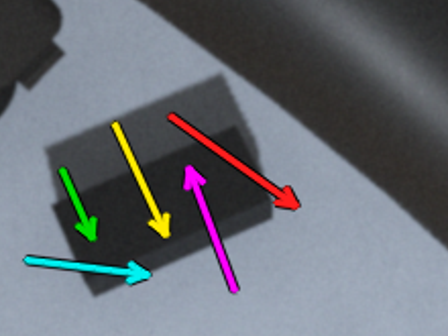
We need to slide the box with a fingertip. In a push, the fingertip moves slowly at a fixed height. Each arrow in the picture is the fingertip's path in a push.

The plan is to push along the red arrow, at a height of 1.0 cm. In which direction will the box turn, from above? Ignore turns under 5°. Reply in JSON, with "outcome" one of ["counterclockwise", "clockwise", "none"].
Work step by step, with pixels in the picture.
The push goes from (171, 116) to (295, 205).
In the picture, it goes mostly right.
The center of mass is at (164, 212). Projected to the push's height, it's at (165, 216).
The push's line passes above the center of mass.
Pushing right, above the center of mass, turns it clockwise.
Answer: {"outcome": "clockwise"}
